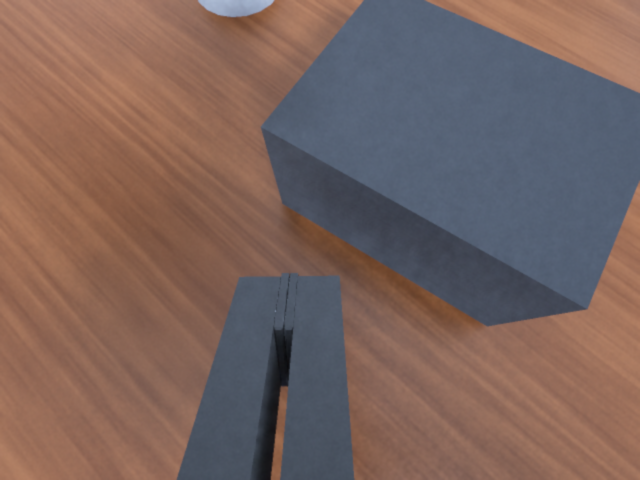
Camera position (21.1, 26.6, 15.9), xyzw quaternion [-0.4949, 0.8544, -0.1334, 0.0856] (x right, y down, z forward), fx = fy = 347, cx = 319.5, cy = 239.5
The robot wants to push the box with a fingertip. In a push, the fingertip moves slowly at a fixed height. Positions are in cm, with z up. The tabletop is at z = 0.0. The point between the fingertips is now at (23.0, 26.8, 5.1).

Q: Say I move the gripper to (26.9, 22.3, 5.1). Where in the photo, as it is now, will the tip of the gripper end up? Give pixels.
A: (349, 144)

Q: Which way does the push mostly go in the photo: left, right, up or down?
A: up

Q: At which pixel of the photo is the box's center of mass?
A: (436, 164)

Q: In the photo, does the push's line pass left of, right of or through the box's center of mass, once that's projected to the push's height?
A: Left of it

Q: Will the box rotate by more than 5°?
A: Yes.

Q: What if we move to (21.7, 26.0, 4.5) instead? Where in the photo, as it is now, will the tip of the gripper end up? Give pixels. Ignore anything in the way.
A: (331, 327)

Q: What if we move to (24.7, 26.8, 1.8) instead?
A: (279, 276)

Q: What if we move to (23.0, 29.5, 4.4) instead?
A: (219, 347)
